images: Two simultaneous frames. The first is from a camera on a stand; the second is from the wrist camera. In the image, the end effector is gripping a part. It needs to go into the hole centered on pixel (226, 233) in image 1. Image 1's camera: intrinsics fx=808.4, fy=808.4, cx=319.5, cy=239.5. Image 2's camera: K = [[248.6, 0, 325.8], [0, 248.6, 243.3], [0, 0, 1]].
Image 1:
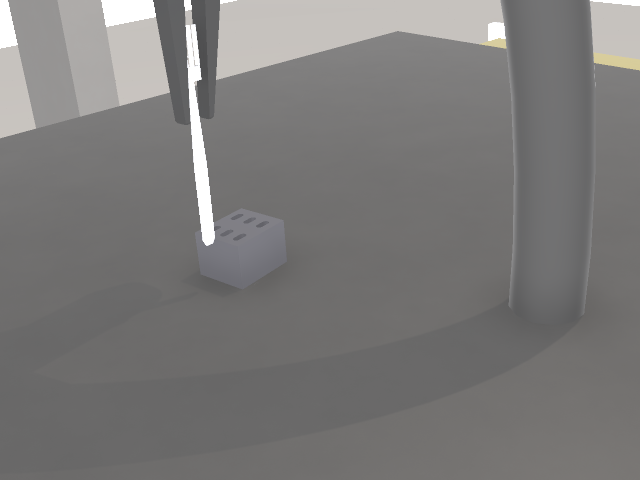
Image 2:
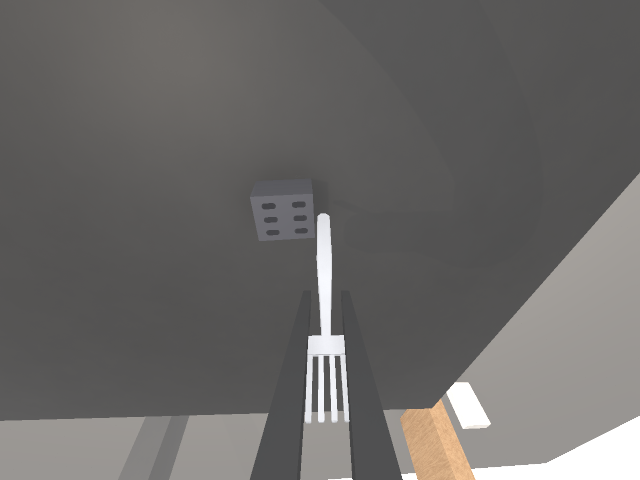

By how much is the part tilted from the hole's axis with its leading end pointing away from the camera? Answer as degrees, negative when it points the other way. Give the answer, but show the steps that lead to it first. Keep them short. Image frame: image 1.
If it were straight, the part would be seen about 64° from end-on
It's seen about 69° from end-on
Its back end leans 69 - 64 = 5° further from the camera, so its leading end points nearer to the camera
Answer: -5

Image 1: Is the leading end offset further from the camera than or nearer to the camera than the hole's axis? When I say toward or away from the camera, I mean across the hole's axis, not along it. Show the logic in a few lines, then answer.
Image 1: leading end at [209, 243], hole at [226, 233]
Image 2: leading end at [323, 214], hole at [300, 218]
Let g be the gap along the axis, d the offset away from image 1's camera, and s the offset to the right in image 1
s ≈ -13.9 mm
In image 1 it looks -6.6 mm out along the axis: 0.9 g + 0.43 d + 0.01 s = -6.6
In image 2 it looks 21.0 mm across the axis (right is positive): -0.63 d - 0.78 s = 21.0
Solving: g = 0.5 mm, d = -16.1 mm
Answer: nearer

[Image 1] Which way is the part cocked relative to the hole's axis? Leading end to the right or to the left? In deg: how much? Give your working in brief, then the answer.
Leading end at [209, 243]
50 mm back along its center line: [202, 180]
If it were straight, that would be at [201, 182]
The difference has a component of 0.9 px to the right
At about 1.39 px/mm, that's 0.9 / 1.39 = 0.6 mm
Its back end leans asin(0.6 / 50) = 1° that way, so its leading end points to the left
Answer: 1° left
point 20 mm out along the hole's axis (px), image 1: [223, 209]
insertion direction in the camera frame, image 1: [0.06, 0.89, 0.44]
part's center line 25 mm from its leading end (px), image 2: [323, 230]
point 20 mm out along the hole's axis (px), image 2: [300, 229]
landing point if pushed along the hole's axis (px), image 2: [323, 214]
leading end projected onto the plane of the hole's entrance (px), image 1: [209, 244]

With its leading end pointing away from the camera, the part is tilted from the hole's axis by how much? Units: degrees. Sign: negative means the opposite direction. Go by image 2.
-3

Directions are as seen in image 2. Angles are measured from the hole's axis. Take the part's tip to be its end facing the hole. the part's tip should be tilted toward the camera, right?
no

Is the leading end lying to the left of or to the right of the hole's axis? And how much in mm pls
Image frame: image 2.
21.2 mm right

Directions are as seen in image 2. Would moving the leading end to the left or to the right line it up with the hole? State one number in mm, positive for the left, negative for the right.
21.2
